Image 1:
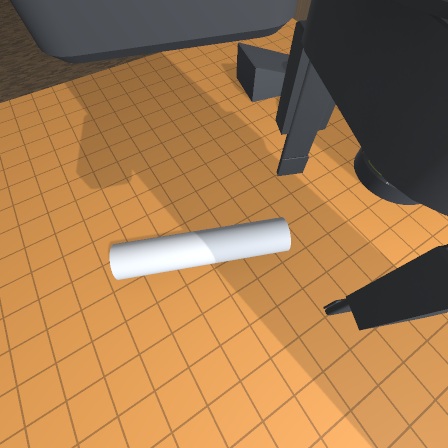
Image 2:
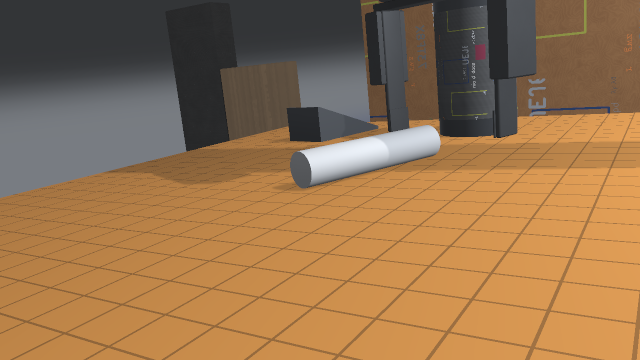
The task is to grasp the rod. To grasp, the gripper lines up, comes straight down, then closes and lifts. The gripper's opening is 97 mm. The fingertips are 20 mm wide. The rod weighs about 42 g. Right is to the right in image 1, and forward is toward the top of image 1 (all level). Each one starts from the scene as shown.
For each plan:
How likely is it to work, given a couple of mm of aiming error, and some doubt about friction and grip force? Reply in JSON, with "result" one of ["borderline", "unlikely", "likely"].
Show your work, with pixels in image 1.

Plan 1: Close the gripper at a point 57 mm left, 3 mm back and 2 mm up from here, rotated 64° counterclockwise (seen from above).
Open fingertips: (157, 215) and (300, 251)
Their height above the table: 17 mm
Way in: clear.
The fingers overlap it by 6 mm from their tips.
They meet a corner or a slope.
That's too steep for friction to hold.
Answer: {"result": "unlikely"}

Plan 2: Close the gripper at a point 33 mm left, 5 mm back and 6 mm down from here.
Open fingertips: (245, 184) and (281, 314)
Their height above the table: 9 mm
Way in: clear.
The fingers overlap it by 14 mm from their tips.
Width at the pads: 22 mm
Once gripped, the pads press on it head-on.
Weight: about 42 g
Center of mass: (203, 247), 40 mm horizontally from the middle of where it's gripped
The pads can hold that.
Answer: {"result": "likely"}

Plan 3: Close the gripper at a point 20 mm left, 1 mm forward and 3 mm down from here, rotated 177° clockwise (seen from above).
Open fingertips: (260, 176) and (306, 302)
Their height above the table: 12 mm
Way in: clear.
The fingers overlap it by 11 mm from their tips.
Width at the pads: 22 mm
Once gripped, the pads press on it about 5° from head-on.
Weight: about 42 g
Center of mass: (203, 247), 51 mm horizontally from the middle of where it's gripped
The pads can hold that.
Answer: {"result": "likely"}

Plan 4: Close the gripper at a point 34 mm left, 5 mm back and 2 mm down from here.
Open fingertips: (244, 181) and (280, 313)
Their height above the table: 13 mm
Way in: clear.
The fingers overlap it by 10 mm from their tips.
Width at the pads: 22 mm
Once gripped, the pads press on it about 5° from head-on.
Weight: about 42 g
Center of mass: (203, 247), 39 mm horizontally from the middle of where it's gripped
The pads can hold that.
Answer: {"result": "likely"}

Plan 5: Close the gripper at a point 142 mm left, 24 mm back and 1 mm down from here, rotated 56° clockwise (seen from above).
Open fingertips: (14, 321) and (154, 218)
Their height above the table: 14 mm
Way in: clear.
The fingers overlap it by 9 mm from their tips.
They only catch its edge, so the first finger pushes it aside.
Answer: {"result": "unlikely"}

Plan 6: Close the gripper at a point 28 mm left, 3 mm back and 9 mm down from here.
Open fingertips: (251, 184) and (288, 311)
Their height above the table: 6 mm
Way in: clear.
The fingers overlap it by 17 mm from their tips.
Width at the pads: 22 mm
Once gripped, the pads press on it head-on.
Weight: about 42 g
Center of mass: (203, 247), 45 mm horizontally from the middle of where it's gripped
The pads can hold that.
Answer: {"result": "likely"}

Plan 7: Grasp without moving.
Open fingertips: (290, 174) and (339, 304)
Their height above the table: 15 mm
Way in: clear.
Between the pads: nothing. They close 7 mm to the side of it.
Answer: {"result": "unlikely"}

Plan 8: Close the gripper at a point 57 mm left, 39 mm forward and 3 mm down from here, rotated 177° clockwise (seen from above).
Open fingertips: (213, 140) and (241, 243)
Their height above the table: 12 mm
Way in: a finger hits the rod at (257, 233).
Answer: {"result": "unlikely"}
